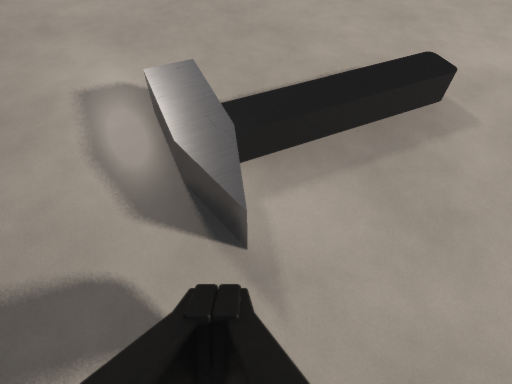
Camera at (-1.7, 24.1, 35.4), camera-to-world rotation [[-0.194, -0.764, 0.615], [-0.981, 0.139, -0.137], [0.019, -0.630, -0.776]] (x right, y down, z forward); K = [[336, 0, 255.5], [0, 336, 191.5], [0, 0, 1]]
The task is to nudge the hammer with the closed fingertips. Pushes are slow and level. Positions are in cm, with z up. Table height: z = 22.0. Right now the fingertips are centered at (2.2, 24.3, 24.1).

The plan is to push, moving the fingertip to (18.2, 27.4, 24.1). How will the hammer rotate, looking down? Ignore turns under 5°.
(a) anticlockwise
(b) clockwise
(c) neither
c

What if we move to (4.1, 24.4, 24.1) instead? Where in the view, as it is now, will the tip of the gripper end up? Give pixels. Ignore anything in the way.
(211, 266)

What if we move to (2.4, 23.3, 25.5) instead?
(246, 289)

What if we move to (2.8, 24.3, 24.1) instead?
(216, 300)

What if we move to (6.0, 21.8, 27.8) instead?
(273, 146)

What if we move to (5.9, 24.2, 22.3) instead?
(212, 247)

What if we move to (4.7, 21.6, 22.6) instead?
(278, 258)

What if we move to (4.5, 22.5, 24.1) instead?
(259, 249)
